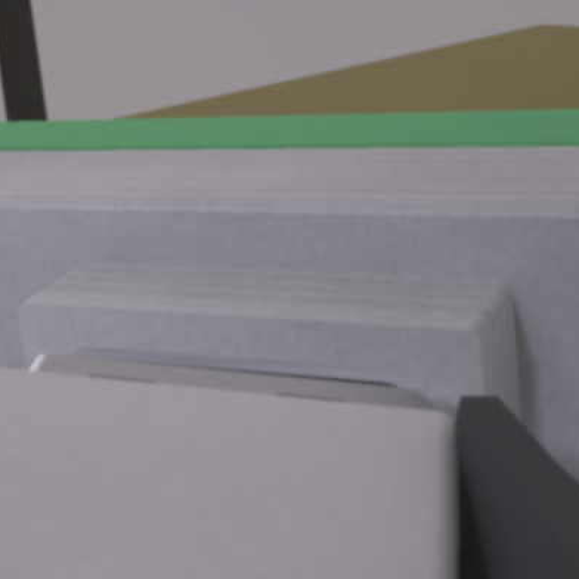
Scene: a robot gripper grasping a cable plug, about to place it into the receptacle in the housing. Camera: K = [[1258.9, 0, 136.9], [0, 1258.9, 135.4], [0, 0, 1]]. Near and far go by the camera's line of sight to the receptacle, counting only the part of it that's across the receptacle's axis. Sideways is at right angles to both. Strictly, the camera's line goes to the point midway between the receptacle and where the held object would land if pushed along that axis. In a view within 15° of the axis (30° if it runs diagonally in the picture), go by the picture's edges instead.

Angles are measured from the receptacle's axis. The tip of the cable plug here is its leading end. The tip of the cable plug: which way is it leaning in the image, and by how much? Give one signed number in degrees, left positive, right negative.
13°
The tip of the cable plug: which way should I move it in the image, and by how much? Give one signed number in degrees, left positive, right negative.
-13°
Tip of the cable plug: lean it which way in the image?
Right
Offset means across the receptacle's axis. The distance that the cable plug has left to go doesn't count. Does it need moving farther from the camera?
Yes.
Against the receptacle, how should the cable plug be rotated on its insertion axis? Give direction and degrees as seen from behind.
Anticlockwise 8°
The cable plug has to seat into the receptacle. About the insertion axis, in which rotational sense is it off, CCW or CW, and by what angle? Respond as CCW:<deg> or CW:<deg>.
CW:8
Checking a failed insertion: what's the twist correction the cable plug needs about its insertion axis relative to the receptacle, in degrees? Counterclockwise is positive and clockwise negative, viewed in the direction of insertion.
8°
